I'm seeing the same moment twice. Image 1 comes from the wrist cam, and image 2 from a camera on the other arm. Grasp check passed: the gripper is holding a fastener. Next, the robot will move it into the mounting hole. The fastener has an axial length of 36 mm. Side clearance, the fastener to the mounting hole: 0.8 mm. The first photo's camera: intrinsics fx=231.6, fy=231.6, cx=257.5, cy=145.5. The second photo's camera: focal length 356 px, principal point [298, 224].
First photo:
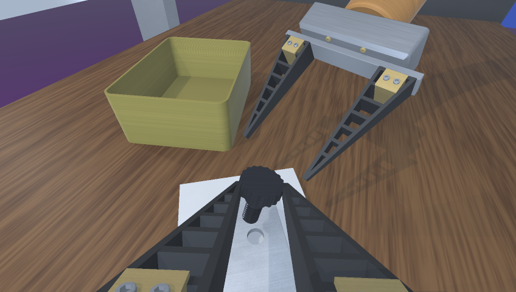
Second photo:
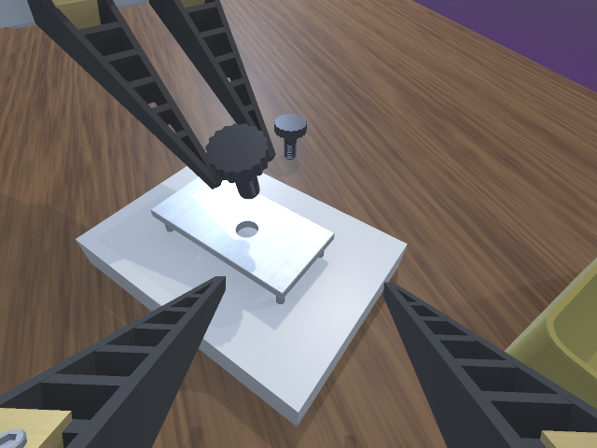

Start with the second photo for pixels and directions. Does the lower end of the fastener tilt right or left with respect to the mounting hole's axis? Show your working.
Lower end at [249, 190]
30 mm back along its center line: [239, 155]
If it were straight, that would be at [244, 144]
The difference has a component of 6.9 px left
At about 2.12 px/mm, that's 6.9 / 2.12 = 3.3 mm
Its upper end leans asin(3.3 / 30) = 6° that way, so its lower end points right
So: Right
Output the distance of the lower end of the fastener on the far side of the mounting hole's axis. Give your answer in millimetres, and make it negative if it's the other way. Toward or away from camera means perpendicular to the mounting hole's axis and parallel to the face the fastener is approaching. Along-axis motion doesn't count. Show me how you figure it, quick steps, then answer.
The second photo: lower end at [249, 190], mounting hole at [247, 229]
The first photo: lower end at [250, 217], mounting hole at [255, 236]
Let g be the gap along the axis, d the offset away from the second photo's camera, and s the offset to the right in the second photo
s ≈ 3.5 mm
In the second photo it looks 20.7 mm out along the axis: 0.68 g + 0.74 d - 0.01 s = 20.7
In the first photo it looks 12.5 mm out along the axis: 0.44 g - 0.75 d + 0.49 s = 12.5
Solving: g = 28.2 mm, d = 2.1 mm
So: 2.1
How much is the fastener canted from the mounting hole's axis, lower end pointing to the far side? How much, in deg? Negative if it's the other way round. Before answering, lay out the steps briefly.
If it were straight, the fastener would be seen about 49° from end-on
It's seen about 35° from end-on
Its upper end leans 49 - 35 = 14° to the near side, so its lower end points to the far side
So: 14
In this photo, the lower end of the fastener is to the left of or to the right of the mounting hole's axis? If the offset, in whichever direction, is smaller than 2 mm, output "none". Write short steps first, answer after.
Lower end at [249, 190], mounting hole at [247, 229]
Gap along the axis ≈ 28.4 mm
Pushed straight in, it lands at [252, 226]
Its miss has a component of 5.9 px right
Scale that way ≈ 1.68 px/mm
Offset = 5.9 / 1.68 = 3.5 mm
So: Right
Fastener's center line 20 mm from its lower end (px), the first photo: [256, 198]
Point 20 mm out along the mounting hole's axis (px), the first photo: [255, 223]
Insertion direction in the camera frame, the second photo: [-0.03, 0.68, 0.73]
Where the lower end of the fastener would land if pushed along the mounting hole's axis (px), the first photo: [250, 235]
